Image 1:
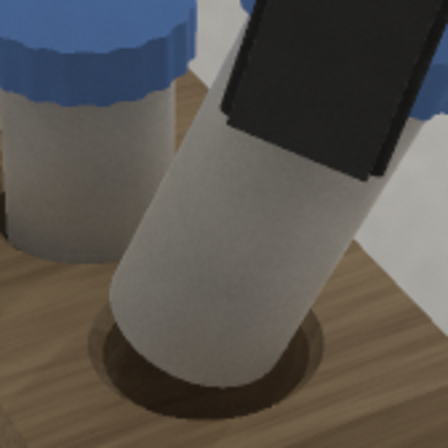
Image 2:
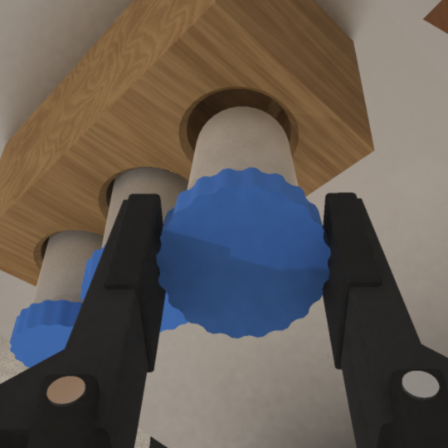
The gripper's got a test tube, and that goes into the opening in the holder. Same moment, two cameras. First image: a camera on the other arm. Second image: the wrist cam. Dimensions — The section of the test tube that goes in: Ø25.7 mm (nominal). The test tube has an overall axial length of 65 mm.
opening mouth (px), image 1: (207, 340)
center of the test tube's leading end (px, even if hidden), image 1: (195, 318)
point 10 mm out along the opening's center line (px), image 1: (207, 285)
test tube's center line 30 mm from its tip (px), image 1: (278, 172)
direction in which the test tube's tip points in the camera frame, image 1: [-0.44, 0.68, 0.59]
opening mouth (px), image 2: (239, 137)
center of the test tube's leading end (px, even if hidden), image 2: (242, 152)
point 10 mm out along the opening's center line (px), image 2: (238, 162)
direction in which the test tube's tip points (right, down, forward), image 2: [-0.04, -0.50, 0.87]
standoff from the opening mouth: 4.5 mm
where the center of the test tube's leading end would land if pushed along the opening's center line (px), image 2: (242, 141)
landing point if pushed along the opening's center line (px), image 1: (195, 343)
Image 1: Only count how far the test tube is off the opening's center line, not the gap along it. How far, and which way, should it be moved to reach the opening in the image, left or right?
1.7 mm right
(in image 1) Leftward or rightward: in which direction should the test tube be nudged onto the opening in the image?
Rightward
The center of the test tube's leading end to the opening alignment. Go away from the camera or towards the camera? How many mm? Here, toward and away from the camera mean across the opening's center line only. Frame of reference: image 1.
away, 0.6 mm
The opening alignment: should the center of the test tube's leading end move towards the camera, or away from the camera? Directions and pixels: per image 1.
away
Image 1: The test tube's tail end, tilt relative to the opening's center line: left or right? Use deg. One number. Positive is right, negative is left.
+21
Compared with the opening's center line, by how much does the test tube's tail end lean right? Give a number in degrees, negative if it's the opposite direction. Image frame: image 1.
+21
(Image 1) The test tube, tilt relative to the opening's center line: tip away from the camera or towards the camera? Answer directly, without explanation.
away
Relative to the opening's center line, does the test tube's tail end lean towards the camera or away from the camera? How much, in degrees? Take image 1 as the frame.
towards, 7°
